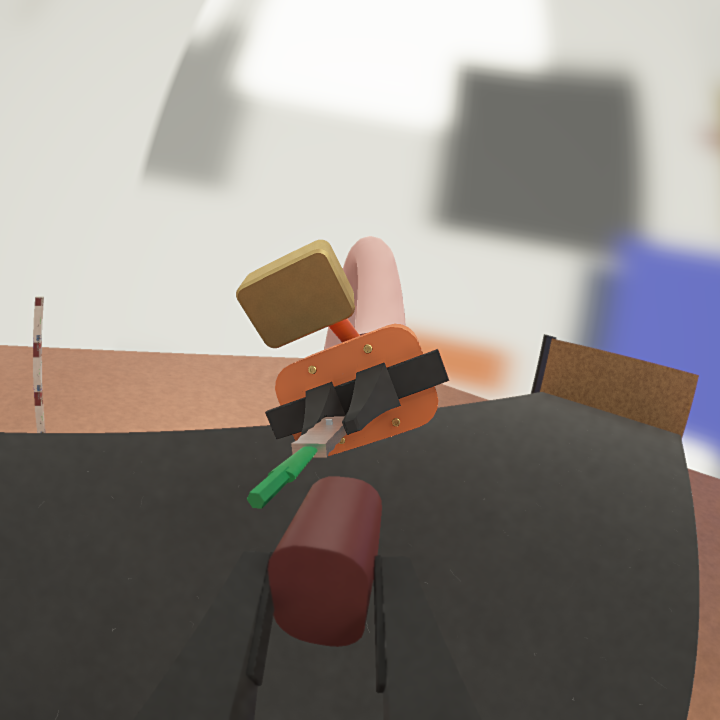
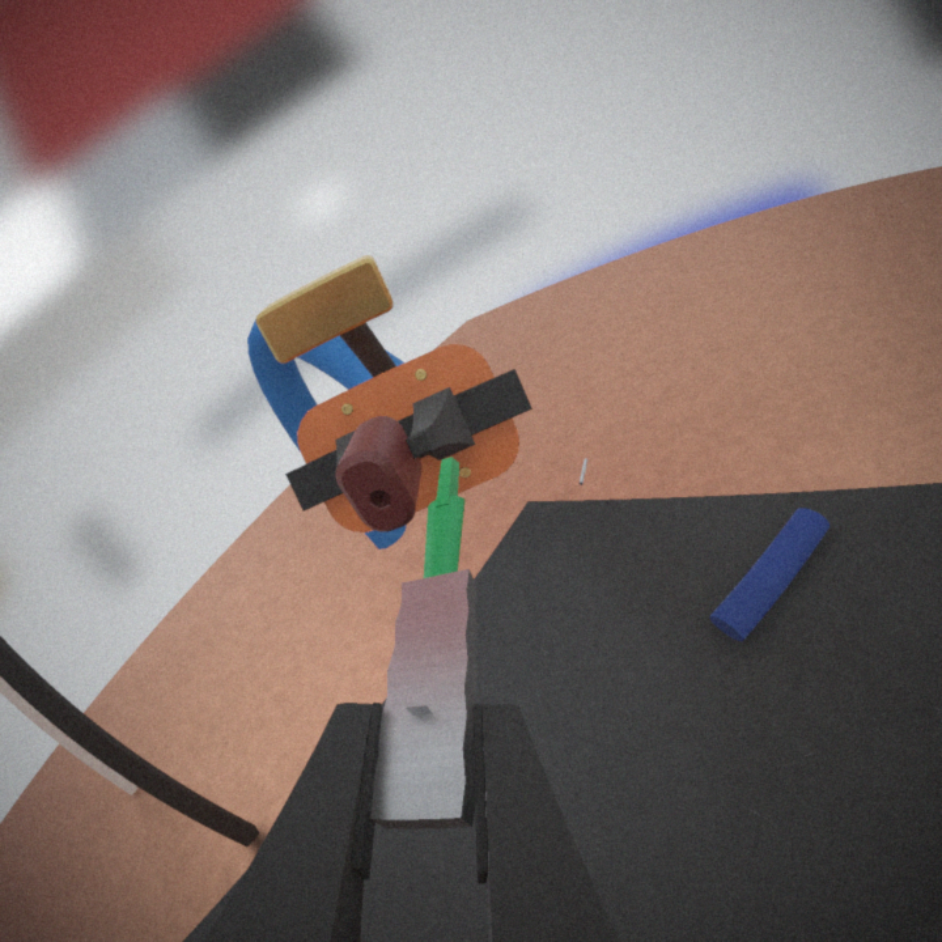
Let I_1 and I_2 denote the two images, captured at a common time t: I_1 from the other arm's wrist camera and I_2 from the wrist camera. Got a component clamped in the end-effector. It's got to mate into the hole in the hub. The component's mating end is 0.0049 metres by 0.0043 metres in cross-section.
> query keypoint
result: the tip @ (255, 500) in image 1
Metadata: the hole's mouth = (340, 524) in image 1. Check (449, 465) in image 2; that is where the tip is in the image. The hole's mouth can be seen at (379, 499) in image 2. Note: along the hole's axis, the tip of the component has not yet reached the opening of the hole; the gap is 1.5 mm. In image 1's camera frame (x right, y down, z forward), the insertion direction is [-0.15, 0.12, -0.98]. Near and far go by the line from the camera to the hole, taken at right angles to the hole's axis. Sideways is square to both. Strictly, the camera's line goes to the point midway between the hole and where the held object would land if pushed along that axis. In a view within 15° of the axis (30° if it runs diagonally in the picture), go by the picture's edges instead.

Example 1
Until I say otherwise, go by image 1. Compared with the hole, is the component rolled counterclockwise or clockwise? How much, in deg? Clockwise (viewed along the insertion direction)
Clockwise, 7°
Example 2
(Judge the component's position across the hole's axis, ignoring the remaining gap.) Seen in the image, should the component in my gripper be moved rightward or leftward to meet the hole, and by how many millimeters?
Rightward, 19.5 mm
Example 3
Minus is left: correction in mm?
19.5 mm
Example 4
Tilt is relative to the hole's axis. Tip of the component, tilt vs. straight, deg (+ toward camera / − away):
2°
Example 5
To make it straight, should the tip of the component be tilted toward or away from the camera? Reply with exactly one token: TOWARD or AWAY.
AWAY
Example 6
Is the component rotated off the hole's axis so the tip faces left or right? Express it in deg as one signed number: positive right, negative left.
-4
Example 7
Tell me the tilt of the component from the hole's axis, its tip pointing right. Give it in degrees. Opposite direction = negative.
-4
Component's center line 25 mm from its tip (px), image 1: (293, 465)
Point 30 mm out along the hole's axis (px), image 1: (359, 469)
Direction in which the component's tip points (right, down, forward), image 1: [-0.20, 0.05, -0.98]
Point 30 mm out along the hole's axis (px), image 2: (359, 575)
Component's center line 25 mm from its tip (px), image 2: (444, 531)
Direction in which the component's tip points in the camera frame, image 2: [0.02, -0.51, 0.86]
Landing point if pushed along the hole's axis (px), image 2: (449, 462)
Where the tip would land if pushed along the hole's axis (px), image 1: (253, 503)
